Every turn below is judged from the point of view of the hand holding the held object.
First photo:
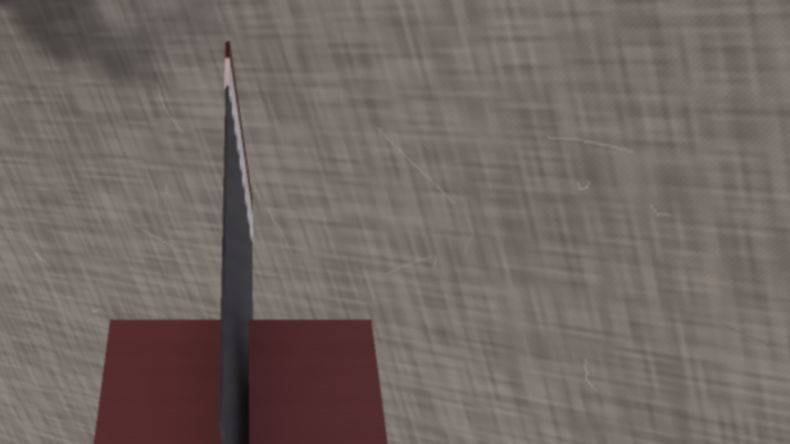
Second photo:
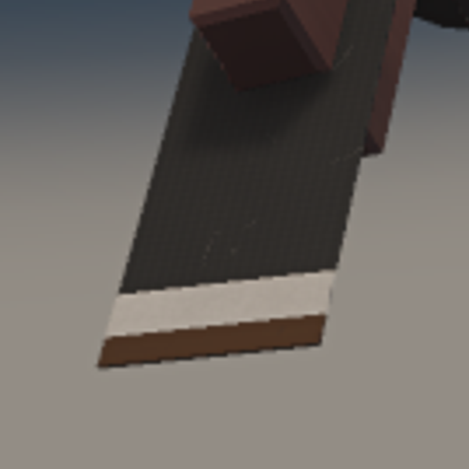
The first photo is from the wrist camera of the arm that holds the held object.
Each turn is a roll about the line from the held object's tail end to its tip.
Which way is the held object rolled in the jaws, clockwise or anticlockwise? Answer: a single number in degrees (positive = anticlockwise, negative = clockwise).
7
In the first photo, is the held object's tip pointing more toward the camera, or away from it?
away
